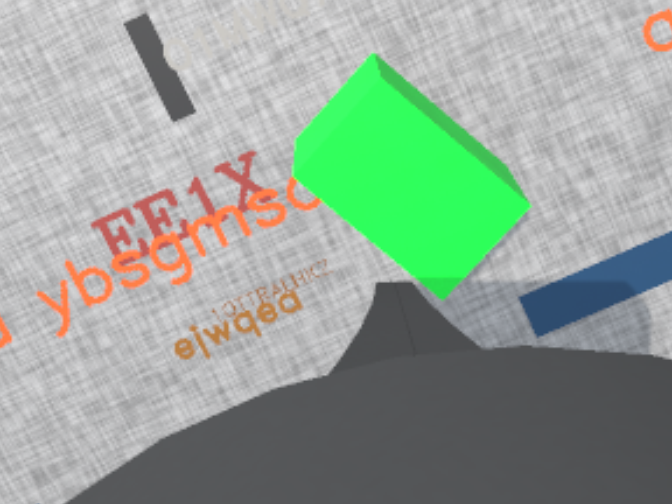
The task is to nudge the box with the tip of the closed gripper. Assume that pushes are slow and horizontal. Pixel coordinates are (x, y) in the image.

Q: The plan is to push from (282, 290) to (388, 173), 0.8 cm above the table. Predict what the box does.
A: It slides along with almost no turn.
